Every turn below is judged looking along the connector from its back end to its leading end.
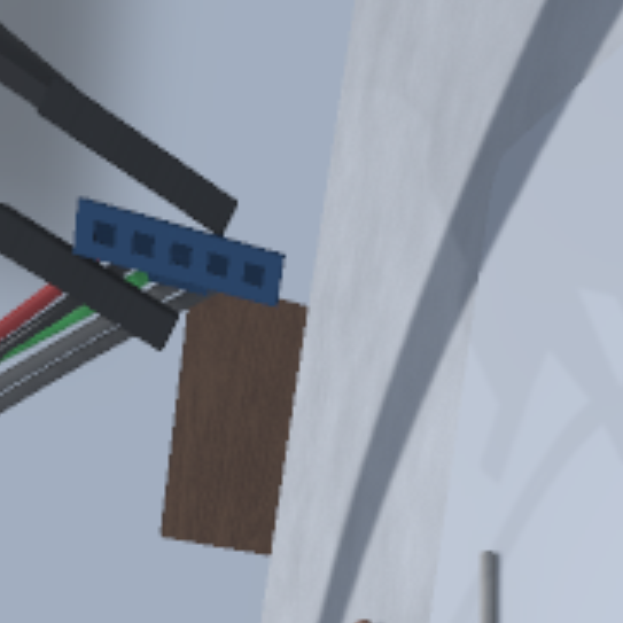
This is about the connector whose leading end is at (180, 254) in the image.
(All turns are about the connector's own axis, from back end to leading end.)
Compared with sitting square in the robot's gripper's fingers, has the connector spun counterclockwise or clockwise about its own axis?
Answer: Clockwise
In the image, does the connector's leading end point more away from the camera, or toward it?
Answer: Toward
